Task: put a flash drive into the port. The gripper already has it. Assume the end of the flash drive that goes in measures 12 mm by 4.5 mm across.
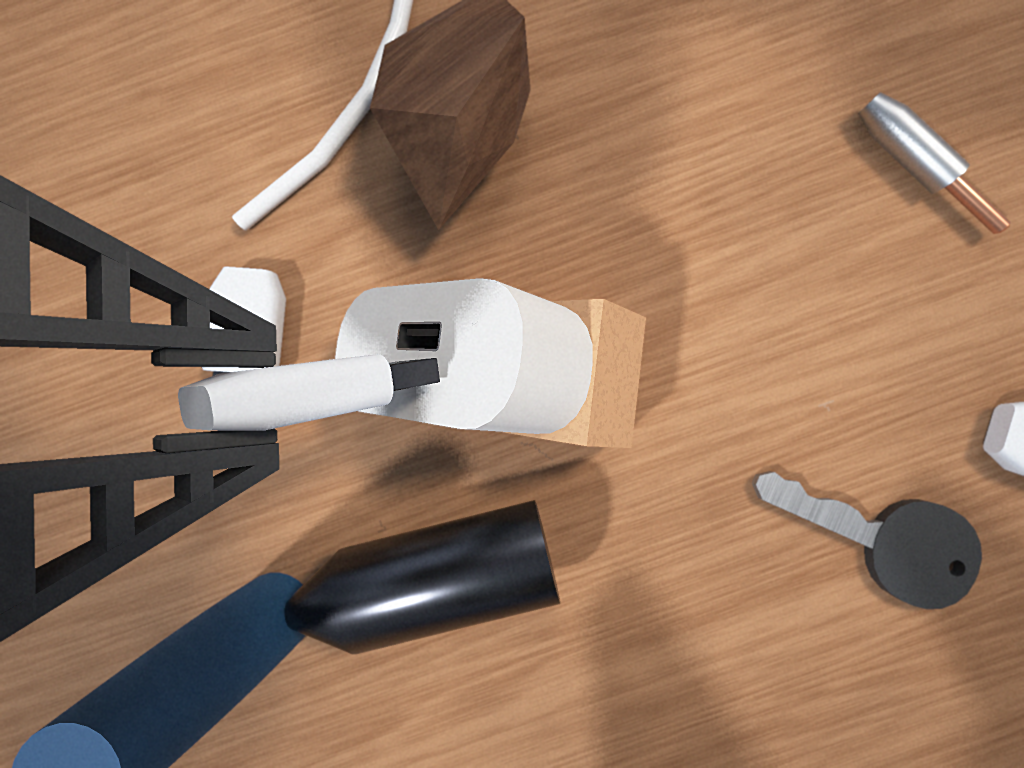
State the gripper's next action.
Tilt the flash drive's rear end 14.8 deg toward the top of the picture, pivoting on its tip. Turn it 5.4 deg clockwise, as seen from its rear end. Shift the flash drive 0.66 cm toward the top of the picture and 0.47 cm away from the viewer. Then slide it straight in.
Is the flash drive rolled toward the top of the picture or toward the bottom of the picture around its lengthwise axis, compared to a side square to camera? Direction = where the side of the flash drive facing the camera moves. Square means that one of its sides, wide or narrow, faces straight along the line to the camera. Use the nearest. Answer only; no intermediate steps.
Down
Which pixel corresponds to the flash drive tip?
(418, 371)
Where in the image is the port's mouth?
(418, 336)
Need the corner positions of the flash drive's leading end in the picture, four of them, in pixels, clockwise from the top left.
(398, 361), (437, 357), (441, 382), (401, 384)
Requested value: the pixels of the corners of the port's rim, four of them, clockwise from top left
(400, 324), (440, 323), (437, 349), (397, 347)
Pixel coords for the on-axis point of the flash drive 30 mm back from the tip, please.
(257, 397)
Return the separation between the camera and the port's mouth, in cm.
10.7 cm
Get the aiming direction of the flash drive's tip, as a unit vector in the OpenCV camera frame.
[0.66, -0.15, 0.73]
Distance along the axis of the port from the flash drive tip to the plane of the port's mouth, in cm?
0.20 cm
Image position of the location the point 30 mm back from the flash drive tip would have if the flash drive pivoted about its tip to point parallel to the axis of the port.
(258, 345)
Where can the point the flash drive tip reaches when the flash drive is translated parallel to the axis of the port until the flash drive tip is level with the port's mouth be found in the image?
(427, 372)
